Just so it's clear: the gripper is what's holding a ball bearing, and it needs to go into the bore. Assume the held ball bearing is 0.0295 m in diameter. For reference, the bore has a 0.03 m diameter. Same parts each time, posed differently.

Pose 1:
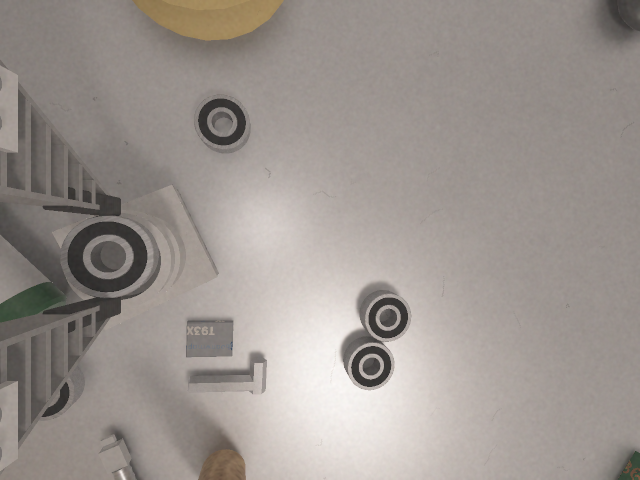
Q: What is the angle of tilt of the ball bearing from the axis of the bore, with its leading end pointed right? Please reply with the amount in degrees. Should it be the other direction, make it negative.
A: -1
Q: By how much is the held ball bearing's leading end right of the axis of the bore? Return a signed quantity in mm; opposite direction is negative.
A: 0
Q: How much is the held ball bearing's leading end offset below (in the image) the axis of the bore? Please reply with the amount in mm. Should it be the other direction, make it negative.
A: -2
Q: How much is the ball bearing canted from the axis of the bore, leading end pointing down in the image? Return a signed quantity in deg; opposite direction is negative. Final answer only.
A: -1
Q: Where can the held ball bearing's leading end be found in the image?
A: (117, 255)
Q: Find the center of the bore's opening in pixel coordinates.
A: (119, 261)
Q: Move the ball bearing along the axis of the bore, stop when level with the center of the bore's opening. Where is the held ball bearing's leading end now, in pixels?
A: (117, 255)

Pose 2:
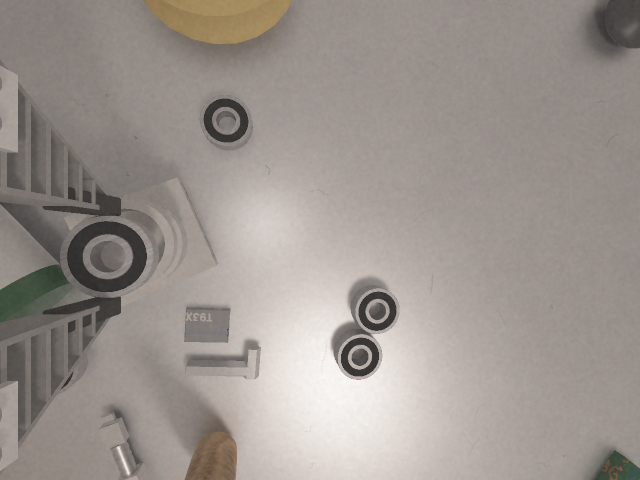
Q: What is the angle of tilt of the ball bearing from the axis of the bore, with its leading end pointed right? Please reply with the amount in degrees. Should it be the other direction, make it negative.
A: 0
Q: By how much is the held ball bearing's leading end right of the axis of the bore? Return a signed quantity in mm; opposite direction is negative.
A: 0
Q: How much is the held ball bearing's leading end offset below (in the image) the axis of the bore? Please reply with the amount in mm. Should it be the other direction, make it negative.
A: +4
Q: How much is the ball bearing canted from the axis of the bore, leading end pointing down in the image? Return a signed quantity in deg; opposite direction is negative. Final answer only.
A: 0
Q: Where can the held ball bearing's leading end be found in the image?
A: (117, 255)
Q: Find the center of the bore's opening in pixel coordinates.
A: (126, 244)
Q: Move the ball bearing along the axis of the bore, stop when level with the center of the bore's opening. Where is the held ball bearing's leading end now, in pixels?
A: (126, 254)

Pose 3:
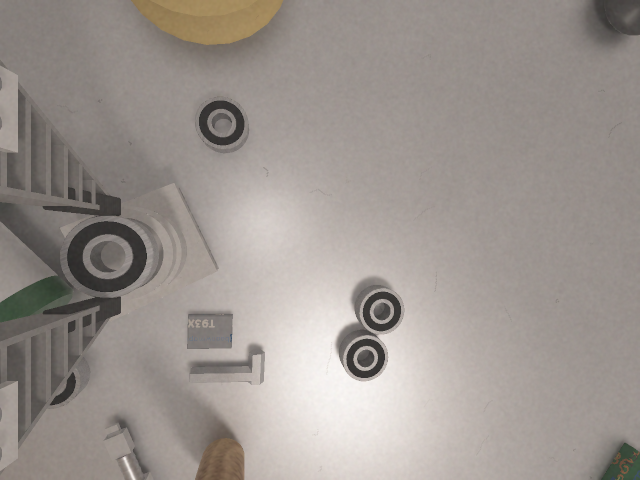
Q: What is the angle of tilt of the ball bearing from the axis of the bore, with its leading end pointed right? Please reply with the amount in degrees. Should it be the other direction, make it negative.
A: 0
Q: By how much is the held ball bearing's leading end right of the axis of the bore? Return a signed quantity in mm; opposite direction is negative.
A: 0
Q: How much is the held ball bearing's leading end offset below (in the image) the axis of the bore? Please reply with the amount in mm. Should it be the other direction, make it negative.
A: 0
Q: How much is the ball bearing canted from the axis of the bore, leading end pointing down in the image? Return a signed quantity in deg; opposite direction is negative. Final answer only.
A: 0
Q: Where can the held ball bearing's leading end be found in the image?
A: (117, 255)
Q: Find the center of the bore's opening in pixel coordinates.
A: (124, 254)
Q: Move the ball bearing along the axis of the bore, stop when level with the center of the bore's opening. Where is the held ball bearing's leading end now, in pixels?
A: (124, 254)

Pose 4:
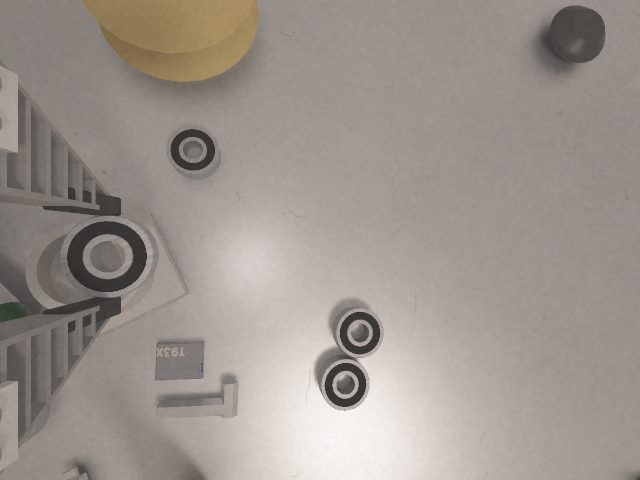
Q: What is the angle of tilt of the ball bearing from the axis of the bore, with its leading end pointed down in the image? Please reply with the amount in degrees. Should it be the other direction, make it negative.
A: -8
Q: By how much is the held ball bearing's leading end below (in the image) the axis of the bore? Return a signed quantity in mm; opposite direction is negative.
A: -8
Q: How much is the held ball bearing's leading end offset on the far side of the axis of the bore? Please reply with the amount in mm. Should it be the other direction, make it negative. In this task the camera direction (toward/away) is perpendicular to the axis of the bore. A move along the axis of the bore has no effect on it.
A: -14
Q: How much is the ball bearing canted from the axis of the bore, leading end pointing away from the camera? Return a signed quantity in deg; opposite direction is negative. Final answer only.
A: +3
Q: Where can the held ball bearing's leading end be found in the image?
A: (117, 255)
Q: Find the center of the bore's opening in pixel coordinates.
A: (80, 268)
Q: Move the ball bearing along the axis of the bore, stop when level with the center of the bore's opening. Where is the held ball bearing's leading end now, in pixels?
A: (125, 258)
